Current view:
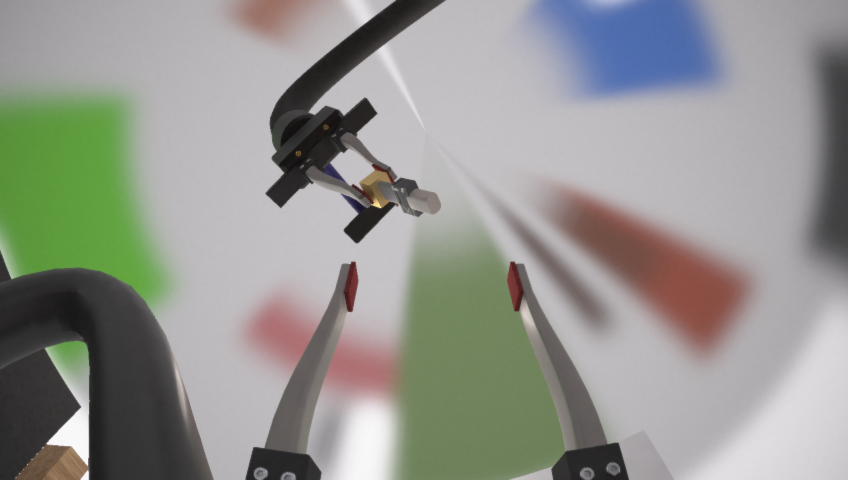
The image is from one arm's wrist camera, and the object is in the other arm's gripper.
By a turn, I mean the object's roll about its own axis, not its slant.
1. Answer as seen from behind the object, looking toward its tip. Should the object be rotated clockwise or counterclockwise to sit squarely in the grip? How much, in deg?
13° clockwise

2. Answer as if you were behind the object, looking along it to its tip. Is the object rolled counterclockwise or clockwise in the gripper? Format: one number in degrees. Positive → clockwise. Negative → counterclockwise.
-13

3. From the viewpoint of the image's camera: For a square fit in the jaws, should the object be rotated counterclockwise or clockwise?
counterclockwise

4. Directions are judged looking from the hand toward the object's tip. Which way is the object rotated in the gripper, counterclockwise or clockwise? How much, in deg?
13° counterclockwise
